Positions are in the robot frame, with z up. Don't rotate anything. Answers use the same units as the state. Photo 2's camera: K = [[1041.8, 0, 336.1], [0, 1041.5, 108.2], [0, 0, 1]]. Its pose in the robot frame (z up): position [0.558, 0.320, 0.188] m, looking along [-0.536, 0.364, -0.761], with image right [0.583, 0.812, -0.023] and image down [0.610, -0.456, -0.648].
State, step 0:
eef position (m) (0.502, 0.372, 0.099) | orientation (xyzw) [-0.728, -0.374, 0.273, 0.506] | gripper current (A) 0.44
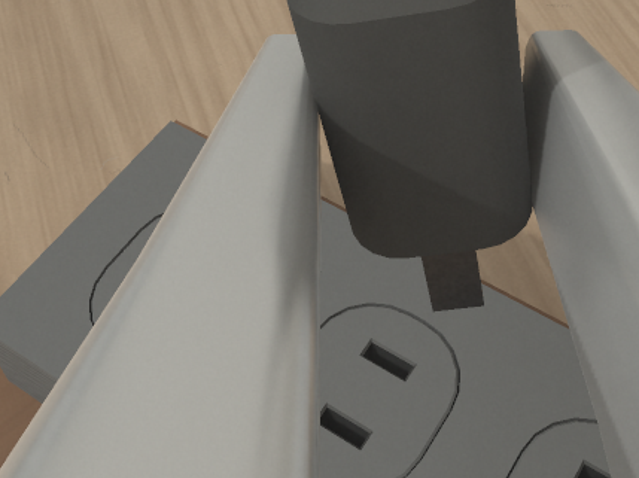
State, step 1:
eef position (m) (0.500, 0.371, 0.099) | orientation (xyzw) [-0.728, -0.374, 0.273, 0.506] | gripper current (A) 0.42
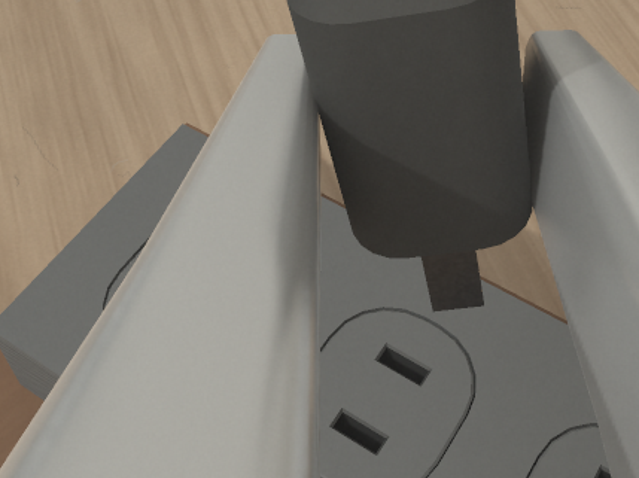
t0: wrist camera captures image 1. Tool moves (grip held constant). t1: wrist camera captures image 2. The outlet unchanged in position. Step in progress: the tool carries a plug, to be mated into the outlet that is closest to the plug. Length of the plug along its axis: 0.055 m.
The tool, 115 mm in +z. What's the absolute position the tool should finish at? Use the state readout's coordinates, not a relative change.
(0.500, 0.371, 0.214)
